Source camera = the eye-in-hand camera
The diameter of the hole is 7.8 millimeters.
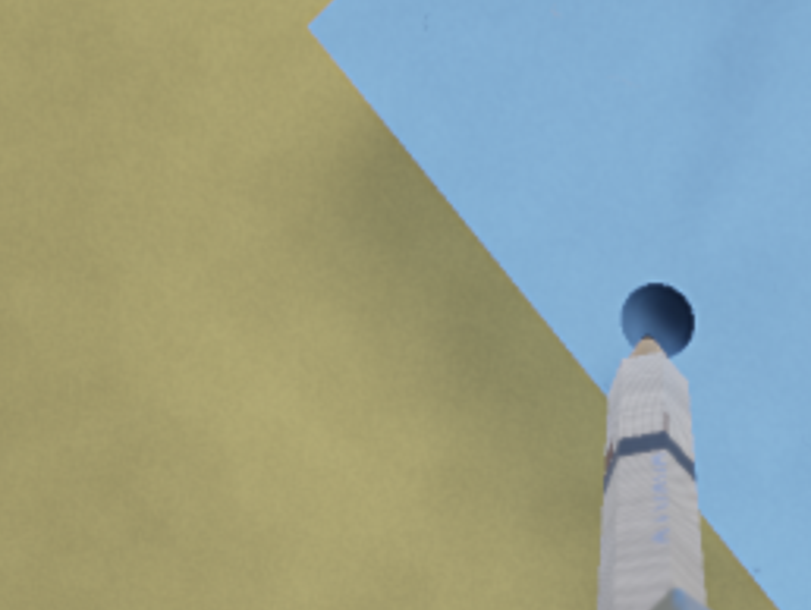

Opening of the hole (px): [657, 321]
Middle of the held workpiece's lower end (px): [647, 337]
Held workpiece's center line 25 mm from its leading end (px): [648, 426]
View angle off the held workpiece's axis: 17°
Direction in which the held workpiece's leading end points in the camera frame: [-0.06, -0.38, 0.92]
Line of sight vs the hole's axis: 19°
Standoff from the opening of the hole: 0.006 m
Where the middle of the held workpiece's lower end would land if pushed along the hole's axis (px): [663, 326]
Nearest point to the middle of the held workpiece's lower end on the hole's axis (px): [641, 332]
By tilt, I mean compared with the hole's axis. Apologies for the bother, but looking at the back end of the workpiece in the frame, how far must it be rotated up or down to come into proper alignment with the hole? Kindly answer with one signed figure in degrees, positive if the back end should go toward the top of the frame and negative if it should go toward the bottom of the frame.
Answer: +6°
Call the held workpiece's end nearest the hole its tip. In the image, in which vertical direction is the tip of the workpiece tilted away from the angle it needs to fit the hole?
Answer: Up
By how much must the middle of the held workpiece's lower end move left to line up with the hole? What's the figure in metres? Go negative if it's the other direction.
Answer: 0.001
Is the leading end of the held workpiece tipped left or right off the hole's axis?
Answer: Left
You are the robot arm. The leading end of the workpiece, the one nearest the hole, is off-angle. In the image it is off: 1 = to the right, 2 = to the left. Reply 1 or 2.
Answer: 2
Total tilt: 17°
